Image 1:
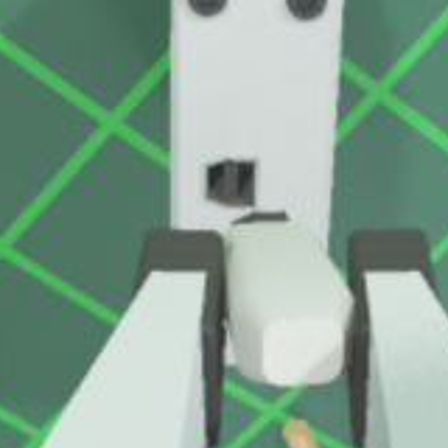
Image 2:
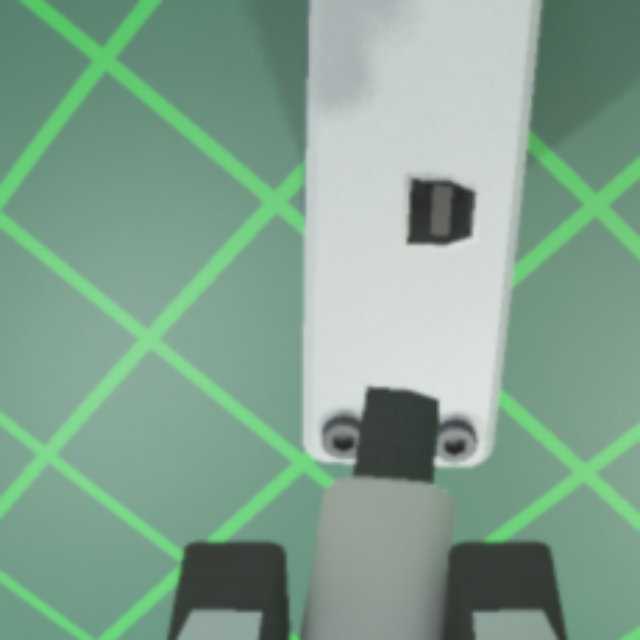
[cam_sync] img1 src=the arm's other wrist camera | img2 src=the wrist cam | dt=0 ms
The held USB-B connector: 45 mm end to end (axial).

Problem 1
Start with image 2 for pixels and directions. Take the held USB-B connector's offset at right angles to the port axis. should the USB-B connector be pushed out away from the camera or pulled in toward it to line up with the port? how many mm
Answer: pulled in toward the camera, 8 mm

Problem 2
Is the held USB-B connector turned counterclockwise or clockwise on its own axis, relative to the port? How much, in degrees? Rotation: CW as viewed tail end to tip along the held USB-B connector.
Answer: counterclockwise, 2°

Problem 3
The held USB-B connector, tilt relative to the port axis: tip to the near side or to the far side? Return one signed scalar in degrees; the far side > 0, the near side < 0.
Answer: -17

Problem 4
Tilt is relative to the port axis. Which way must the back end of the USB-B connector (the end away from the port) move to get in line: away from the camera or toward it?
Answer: Toward it

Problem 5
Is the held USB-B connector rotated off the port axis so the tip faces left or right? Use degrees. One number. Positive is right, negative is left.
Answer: 9

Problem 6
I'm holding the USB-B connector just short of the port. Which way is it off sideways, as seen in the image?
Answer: Left.

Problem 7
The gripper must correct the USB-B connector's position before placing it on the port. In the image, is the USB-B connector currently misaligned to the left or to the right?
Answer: To the left
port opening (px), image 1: (230, 183)
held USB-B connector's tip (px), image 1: (258, 240)
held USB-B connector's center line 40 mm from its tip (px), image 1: (296, 336)
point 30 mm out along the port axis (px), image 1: (221, 290)
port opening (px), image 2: (441, 213)
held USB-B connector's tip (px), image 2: (403, 412)
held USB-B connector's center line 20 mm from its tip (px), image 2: (381, 583)
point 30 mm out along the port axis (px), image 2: (458, 335)
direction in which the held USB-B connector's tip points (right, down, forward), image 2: [0.12, -0.81, 0.57]
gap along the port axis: 30 mm
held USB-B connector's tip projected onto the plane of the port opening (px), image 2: (397, 277)
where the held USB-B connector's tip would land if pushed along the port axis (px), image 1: (262, 135)
